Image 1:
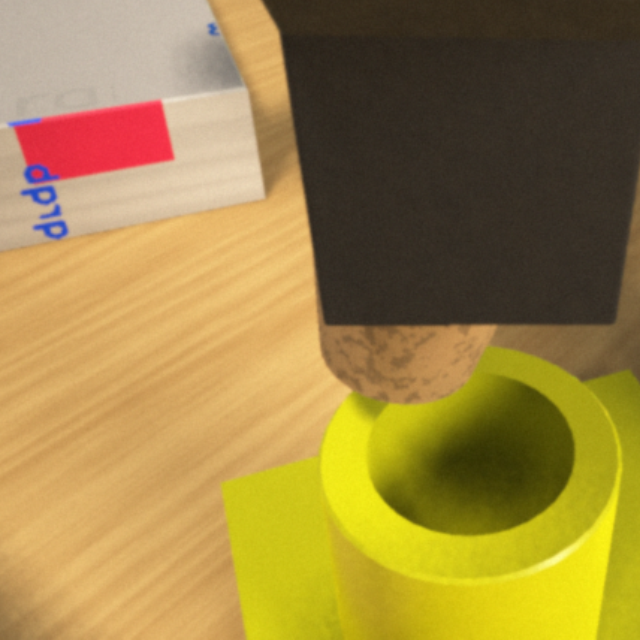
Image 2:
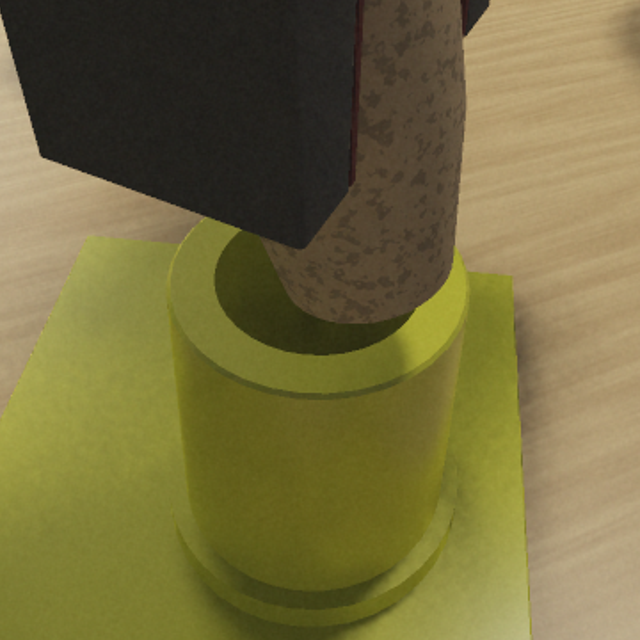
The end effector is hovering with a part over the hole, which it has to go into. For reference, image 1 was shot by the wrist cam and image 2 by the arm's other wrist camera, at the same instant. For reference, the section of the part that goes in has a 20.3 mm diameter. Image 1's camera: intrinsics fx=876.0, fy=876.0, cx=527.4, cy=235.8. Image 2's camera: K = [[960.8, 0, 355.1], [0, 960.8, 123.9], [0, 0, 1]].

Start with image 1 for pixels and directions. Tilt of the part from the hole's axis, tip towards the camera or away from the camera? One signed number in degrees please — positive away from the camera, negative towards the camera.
-1

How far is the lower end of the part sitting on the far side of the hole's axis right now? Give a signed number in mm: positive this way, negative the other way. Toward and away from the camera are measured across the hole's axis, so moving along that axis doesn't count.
+5

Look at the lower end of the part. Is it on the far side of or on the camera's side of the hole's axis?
far side

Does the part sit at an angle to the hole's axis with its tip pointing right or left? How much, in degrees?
11 degrees left

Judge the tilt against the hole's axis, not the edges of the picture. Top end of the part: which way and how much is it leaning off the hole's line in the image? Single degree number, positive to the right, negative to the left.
11°
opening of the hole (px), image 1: (471, 446)
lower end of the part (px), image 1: (399, 347)
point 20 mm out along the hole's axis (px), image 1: (471, 291)
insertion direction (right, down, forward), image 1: [-0.04, 0.81, 0.58]
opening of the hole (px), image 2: (319, 274)
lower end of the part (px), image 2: (367, 262)
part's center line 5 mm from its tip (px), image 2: (359, 218)
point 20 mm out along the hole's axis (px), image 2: (323, 110)
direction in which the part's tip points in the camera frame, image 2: [0.15, 0.84, 0.52]
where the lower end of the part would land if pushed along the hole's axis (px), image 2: (363, 331)
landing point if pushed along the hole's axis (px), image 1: (403, 410)

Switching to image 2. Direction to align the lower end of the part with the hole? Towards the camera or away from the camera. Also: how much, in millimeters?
7 mm away

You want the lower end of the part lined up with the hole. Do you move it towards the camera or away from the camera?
away
